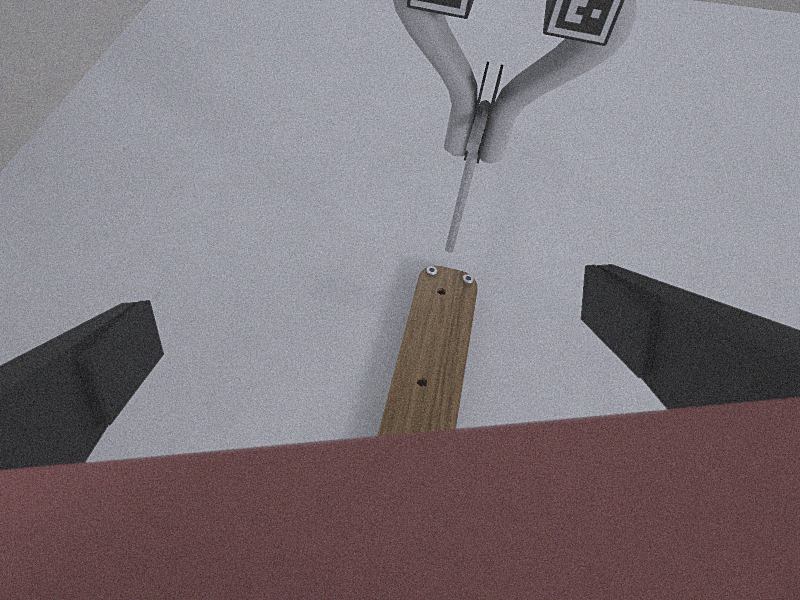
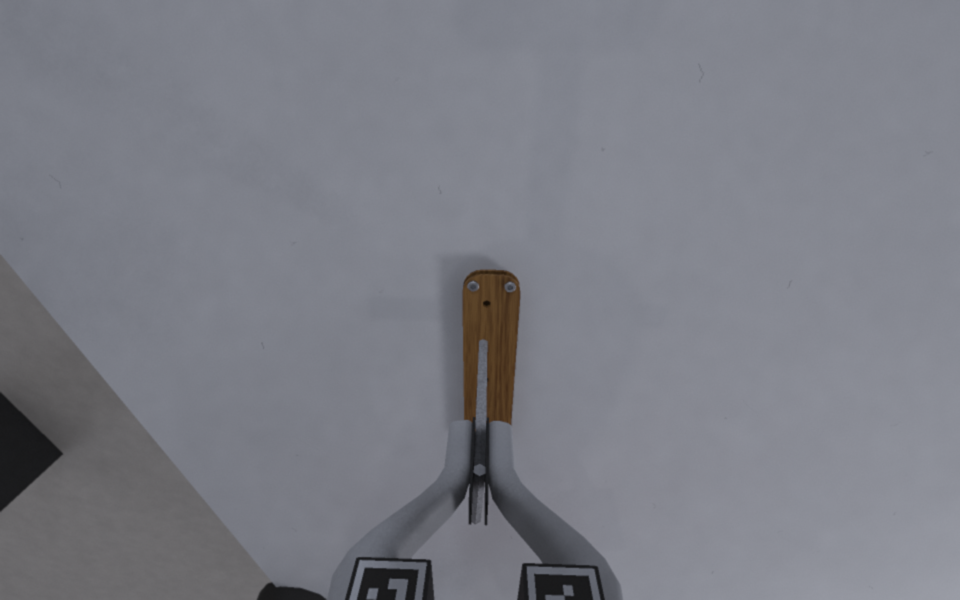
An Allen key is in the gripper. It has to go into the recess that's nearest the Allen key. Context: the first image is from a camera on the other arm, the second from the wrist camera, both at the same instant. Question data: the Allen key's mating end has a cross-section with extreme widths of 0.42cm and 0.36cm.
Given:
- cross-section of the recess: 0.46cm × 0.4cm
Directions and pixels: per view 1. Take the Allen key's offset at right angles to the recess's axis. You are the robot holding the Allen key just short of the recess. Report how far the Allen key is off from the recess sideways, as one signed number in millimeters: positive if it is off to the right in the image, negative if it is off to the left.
-1 mm
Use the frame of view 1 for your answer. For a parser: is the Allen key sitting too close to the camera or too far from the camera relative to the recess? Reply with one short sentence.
It is too close to the camera.
